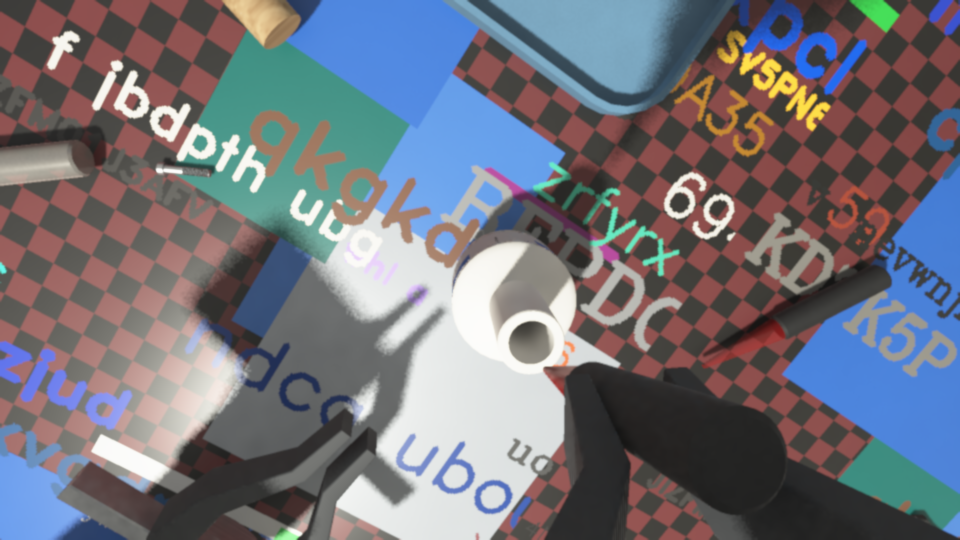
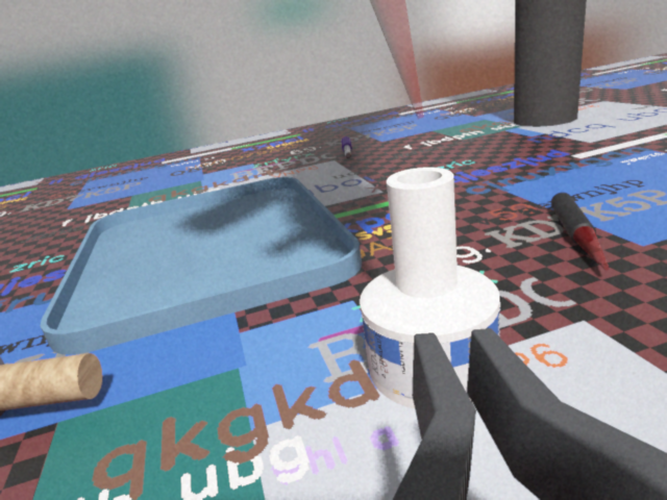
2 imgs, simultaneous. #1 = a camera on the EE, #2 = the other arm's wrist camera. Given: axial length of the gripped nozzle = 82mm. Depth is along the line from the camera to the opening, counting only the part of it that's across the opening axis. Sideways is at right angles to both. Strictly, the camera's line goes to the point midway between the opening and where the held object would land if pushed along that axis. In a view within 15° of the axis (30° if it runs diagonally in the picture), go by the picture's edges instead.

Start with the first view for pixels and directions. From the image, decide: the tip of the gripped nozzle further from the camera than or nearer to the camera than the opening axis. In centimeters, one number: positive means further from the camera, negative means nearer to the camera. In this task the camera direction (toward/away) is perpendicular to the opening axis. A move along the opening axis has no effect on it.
+0.14
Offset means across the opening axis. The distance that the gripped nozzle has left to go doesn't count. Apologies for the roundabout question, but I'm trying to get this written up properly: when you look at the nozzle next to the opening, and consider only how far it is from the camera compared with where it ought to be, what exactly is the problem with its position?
It's too far from the camera
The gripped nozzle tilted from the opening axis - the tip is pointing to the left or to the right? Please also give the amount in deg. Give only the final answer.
10.2 degrees left
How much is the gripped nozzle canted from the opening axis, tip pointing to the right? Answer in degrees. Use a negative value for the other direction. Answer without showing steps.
-10.2
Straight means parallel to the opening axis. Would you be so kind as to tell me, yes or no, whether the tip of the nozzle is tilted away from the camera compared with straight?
Yes
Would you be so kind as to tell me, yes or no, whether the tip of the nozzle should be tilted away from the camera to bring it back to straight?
No
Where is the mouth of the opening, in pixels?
(531, 342)
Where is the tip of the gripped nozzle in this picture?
(546, 369)
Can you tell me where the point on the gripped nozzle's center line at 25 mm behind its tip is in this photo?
(575, 383)
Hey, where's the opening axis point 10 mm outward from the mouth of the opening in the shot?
(537, 355)
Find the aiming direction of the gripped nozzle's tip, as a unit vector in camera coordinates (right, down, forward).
[-0.13, 0.05, 0.99]
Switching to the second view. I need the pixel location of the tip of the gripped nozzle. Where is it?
(420, 118)
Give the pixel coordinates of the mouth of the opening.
(419, 176)
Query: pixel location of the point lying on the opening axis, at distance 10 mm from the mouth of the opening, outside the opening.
(417, 143)
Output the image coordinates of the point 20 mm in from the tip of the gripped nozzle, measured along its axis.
(400, 45)
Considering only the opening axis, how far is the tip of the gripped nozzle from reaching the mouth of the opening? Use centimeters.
1.68 cm
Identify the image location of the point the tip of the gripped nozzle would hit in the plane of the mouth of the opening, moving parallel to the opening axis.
(424, 175)
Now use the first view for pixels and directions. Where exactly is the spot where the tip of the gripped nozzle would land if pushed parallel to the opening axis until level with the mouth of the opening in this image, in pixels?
(535, 346)
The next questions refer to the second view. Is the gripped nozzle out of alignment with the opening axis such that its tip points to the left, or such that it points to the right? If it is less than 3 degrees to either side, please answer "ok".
Right
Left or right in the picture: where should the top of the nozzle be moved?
Right
